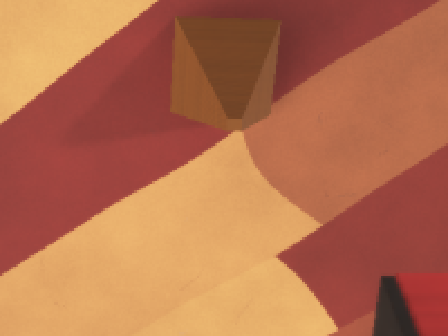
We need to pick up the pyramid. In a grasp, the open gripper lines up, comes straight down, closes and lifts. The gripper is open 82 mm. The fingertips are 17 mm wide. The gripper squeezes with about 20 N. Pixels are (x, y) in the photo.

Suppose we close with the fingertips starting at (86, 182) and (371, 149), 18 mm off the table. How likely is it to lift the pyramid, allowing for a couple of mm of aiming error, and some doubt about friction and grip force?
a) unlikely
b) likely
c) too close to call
a
